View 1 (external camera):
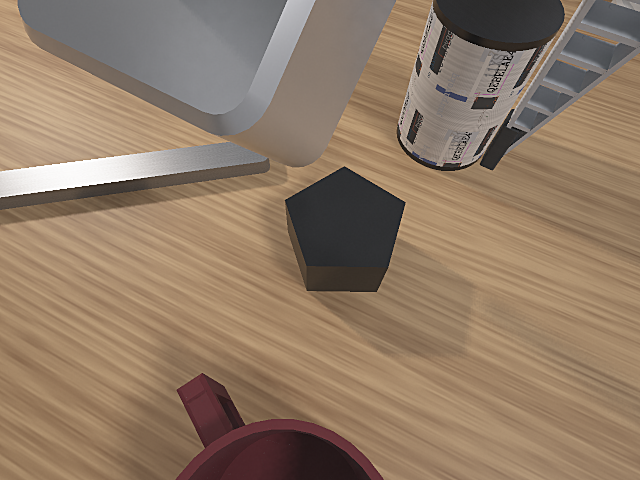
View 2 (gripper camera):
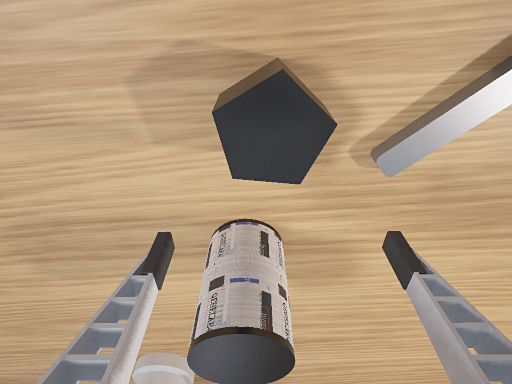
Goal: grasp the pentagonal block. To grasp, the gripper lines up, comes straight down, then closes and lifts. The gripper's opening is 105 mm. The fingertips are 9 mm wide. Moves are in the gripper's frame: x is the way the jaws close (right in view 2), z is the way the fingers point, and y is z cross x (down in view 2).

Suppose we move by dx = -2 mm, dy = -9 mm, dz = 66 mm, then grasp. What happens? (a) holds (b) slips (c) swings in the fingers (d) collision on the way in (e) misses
a

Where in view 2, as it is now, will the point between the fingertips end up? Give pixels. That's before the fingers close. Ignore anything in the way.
(269, 161)

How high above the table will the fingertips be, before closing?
34 mm
